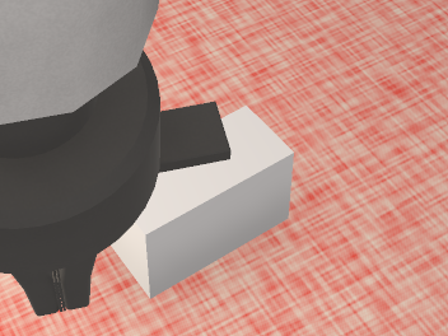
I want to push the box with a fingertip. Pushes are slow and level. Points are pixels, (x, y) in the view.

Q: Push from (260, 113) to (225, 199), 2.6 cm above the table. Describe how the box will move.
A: It slides, and turns clockwise by about 40° (seen from above).
